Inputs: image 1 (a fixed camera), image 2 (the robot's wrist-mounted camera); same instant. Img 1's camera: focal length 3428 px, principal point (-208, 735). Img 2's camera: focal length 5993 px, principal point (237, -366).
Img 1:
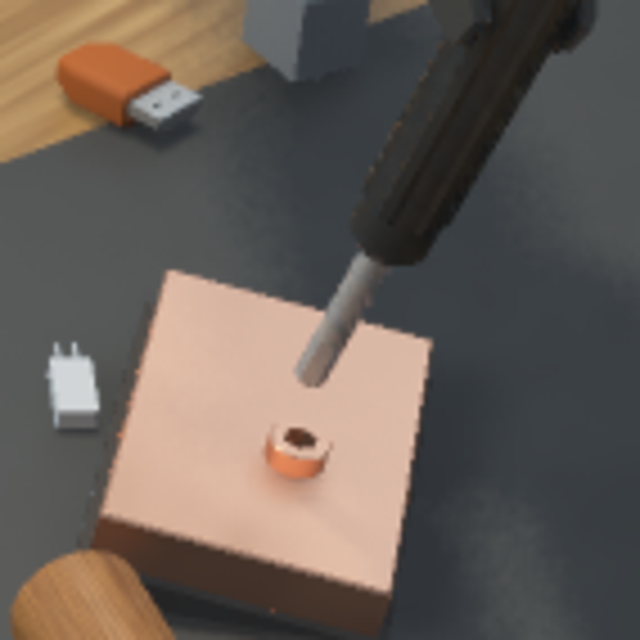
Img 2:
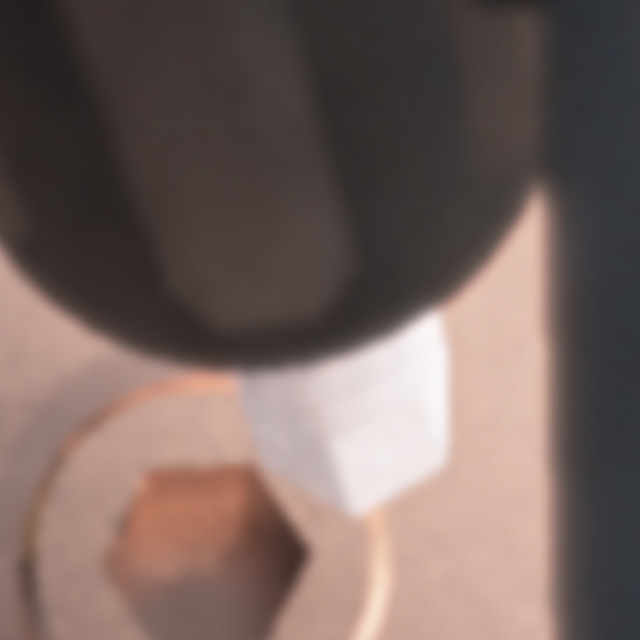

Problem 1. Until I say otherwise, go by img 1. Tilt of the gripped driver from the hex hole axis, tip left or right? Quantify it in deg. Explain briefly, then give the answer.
Tip at (307, 378)
50 mm back along its center line: (429, 164)
If it were straight, that would be at (384, 147)
The difference has a component of 48.1 px right
At about 5.91 px/mm, that's 48.1 / 5.91 = 8.1 mm
Its back end leans asin(8.1 / 50) = 9° that way, so its tip points left
Final answer: 9 deg left
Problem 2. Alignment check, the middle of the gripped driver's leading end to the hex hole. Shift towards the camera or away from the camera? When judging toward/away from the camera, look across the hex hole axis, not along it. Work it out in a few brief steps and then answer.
Tip at (307, 378), hex hole at (300, 438)
Gap along the axis ≈ 15.6 mm
Pushed straight in, it lands at (285, 446)
Its miss has a component of 11.2 px towards the camera
Scale that way ≈ 3.2 px/mm
Offset = 11.2 / 3.2 = 3.5 mm
Final answer: Away
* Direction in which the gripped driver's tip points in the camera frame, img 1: [-0.31, 0.66, 0.68]
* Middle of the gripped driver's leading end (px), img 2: (355, 416)
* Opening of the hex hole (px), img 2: (206, 558)
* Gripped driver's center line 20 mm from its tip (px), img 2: (300, 228)
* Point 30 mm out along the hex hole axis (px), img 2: (258, 396)
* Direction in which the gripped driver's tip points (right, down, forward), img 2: [0.09, 0.37, 0.93]
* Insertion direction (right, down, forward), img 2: [-0.05, 0.29, 0.95]
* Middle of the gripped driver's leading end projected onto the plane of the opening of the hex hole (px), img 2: (320, 498)
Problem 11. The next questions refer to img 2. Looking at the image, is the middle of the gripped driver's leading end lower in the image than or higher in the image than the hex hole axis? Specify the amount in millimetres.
1.9 mm higher
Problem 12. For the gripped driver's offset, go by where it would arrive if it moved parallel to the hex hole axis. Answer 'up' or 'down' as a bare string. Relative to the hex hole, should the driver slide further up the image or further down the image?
down
